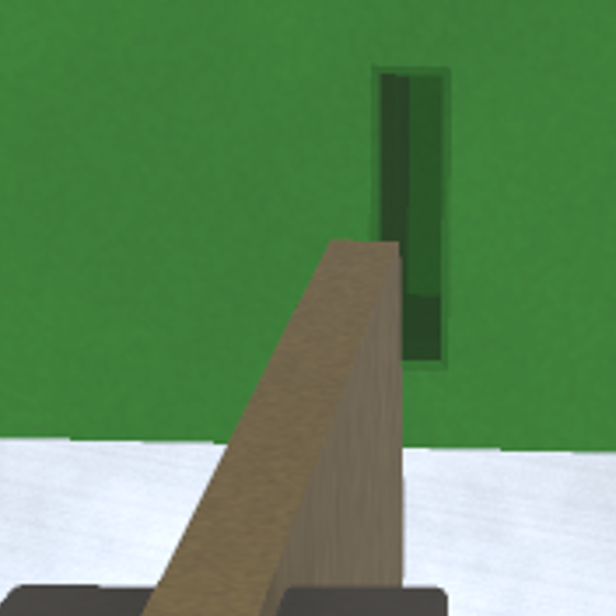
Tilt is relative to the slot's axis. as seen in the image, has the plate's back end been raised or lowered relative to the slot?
it's been lowered.
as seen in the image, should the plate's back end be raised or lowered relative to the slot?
it should be raised.
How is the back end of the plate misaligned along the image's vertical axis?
Tilted down
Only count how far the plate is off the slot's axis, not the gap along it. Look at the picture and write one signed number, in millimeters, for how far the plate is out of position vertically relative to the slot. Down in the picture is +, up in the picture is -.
+6.6 mm
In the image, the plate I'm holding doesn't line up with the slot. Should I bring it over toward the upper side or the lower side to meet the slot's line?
upper
